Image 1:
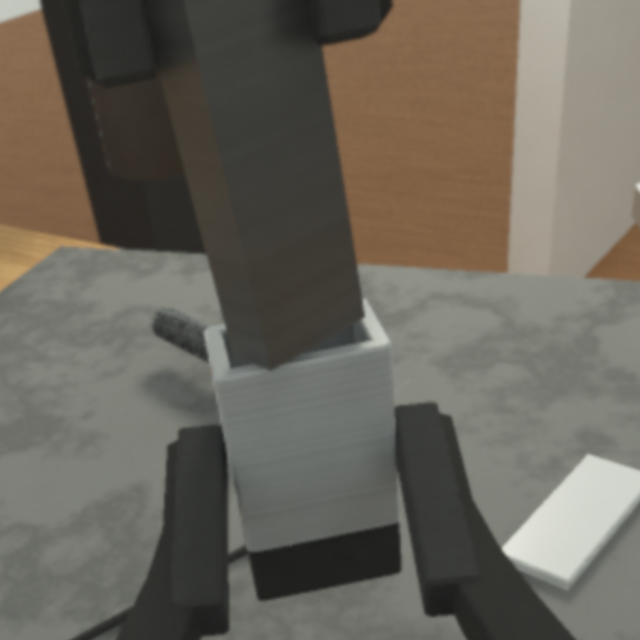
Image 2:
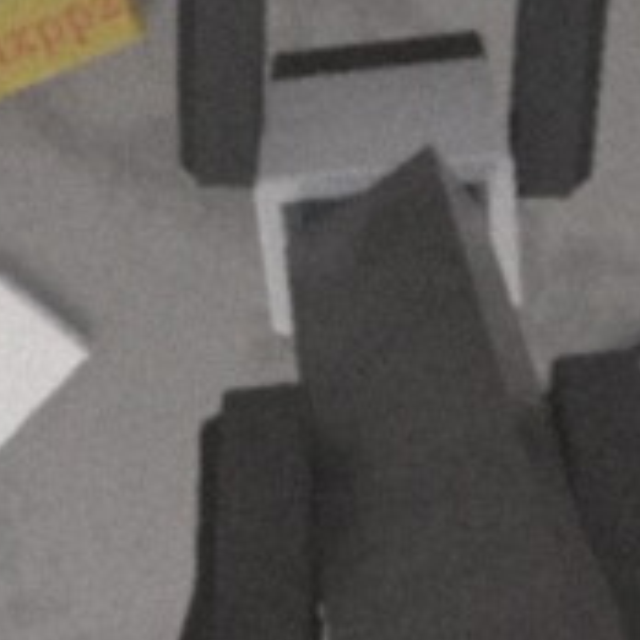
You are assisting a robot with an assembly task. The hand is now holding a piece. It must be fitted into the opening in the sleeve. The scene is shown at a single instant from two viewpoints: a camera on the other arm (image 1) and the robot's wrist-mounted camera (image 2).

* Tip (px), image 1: [299, 336]
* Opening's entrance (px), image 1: [293, 335]
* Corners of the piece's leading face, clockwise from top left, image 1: [232, 356], [324, 305], [365, 317], [270, 371]
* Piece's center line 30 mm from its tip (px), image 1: [249, 100]
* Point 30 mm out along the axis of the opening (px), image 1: [264, 103]
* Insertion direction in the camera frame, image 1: [0.15, 0.77, 0.62]
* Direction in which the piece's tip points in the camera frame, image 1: [0.22, 0.79, 0.57]
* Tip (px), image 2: [382, 229]
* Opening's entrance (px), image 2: [389, 247]
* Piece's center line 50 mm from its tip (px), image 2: [450, 538]
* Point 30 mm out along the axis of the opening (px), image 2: [398, 393]
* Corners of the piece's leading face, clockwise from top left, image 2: [283, 247], [431, 142], [482, 211], [336, 311]
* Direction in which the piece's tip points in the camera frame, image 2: [-0.05, -0.59, 0.81]
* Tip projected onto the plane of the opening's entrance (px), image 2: [382, 226]
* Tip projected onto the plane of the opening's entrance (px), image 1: [299, 341]

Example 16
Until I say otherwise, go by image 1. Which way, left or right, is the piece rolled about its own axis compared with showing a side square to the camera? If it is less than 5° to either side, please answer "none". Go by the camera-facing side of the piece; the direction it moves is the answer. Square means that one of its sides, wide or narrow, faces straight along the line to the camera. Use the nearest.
Right

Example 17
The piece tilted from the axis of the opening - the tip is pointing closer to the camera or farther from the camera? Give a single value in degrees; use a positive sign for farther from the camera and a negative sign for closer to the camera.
-3

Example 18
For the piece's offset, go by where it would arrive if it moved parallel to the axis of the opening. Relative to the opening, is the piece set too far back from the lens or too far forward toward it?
Too far forward toward the lens, 2 mm.

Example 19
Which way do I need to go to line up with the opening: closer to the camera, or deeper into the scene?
Deeper into the scene.

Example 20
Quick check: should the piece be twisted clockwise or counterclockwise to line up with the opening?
clockwise

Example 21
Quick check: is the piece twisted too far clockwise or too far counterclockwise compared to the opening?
counterclockwise

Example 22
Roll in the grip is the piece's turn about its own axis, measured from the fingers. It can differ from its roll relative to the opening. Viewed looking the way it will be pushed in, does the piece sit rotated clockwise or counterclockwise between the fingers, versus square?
counterclockwise

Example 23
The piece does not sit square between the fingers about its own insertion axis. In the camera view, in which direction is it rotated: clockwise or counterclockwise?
Counterclockwise
